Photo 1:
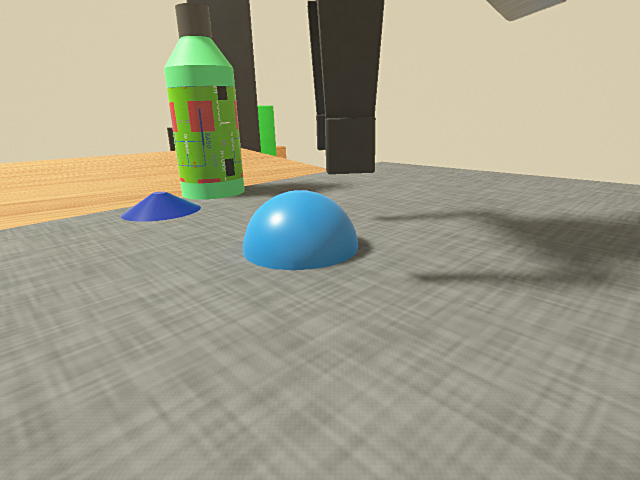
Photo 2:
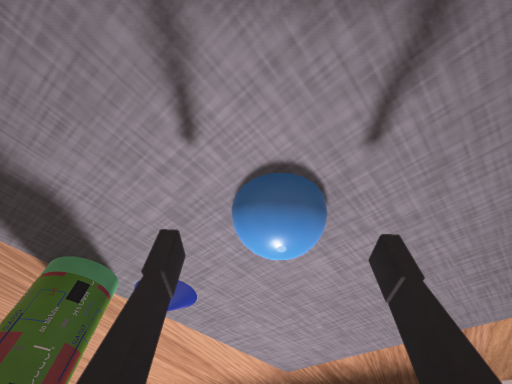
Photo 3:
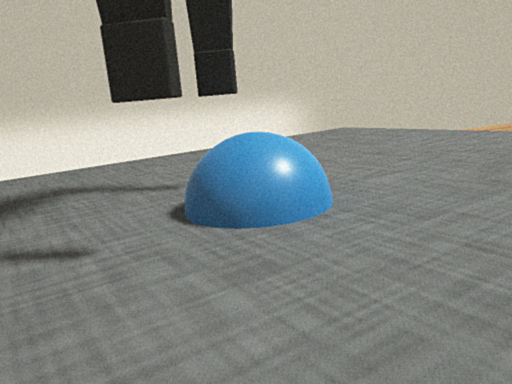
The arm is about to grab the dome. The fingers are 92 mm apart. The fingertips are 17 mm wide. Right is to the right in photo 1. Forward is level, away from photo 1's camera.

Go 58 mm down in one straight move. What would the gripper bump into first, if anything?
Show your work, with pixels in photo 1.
Path of the gripper's tip: [339, 158] to [340, 257]
Height above the table: 50 mm to -9 mm
After 51 mm, a finger hits the table at [368, 275].
Answer: The table
